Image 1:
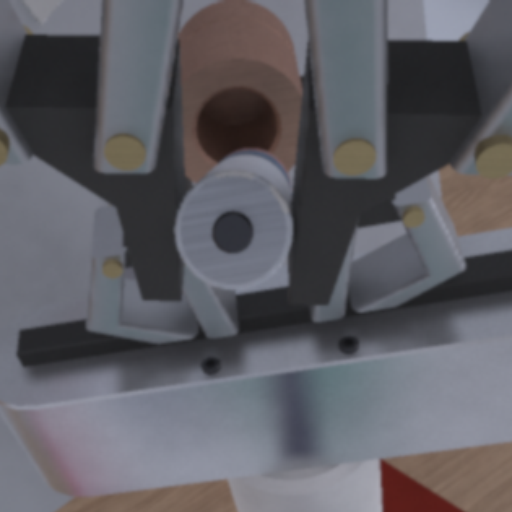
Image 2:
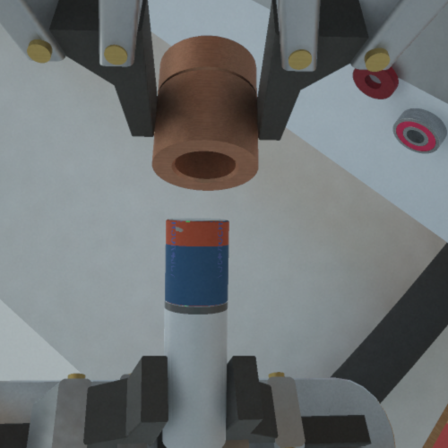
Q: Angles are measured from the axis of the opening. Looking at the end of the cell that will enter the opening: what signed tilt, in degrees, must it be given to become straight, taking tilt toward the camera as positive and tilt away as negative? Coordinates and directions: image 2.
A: -24°
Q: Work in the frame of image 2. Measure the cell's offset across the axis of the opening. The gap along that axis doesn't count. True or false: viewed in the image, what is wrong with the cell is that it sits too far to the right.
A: False
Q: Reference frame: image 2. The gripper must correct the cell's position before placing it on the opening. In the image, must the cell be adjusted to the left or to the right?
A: To the right
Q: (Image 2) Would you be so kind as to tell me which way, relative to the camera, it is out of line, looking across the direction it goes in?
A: Toward the camera
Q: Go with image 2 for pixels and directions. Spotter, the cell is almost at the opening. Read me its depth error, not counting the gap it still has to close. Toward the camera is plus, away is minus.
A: +4.1 mm
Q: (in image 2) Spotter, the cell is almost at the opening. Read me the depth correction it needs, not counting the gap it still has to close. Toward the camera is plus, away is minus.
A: -4.1 mm
